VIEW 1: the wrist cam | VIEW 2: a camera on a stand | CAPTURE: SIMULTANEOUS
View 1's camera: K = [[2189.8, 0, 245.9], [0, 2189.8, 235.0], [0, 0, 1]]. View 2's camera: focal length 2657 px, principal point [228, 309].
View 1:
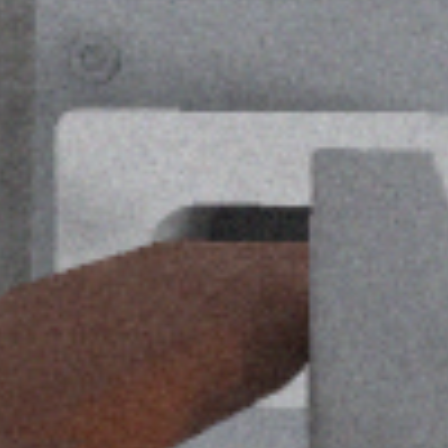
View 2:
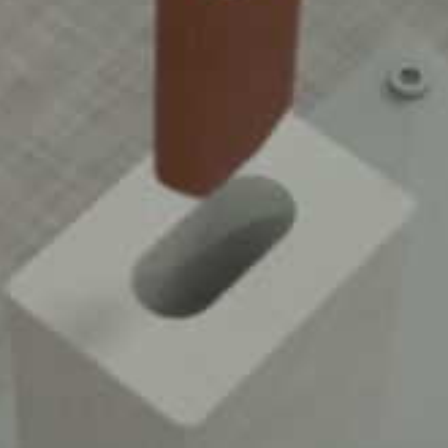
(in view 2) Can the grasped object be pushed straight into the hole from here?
Yes. It's lined up and straight, so slide it straight in.
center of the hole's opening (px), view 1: [267, 259]
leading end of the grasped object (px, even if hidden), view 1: [250, 275]
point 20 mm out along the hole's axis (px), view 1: [235, 277]
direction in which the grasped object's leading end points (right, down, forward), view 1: [0.10, -0.04, 0.99]
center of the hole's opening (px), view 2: [214, 245]
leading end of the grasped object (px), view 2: [222, 163]
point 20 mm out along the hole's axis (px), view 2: [220, 93]
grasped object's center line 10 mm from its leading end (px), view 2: [226, 82]
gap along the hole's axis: 11.6 mm
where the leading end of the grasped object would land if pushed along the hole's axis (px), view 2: [218, 248]
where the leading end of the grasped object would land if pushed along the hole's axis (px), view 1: [268, 265]
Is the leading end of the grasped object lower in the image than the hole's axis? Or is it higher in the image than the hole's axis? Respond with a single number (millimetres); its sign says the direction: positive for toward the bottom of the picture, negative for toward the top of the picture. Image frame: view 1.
0.4
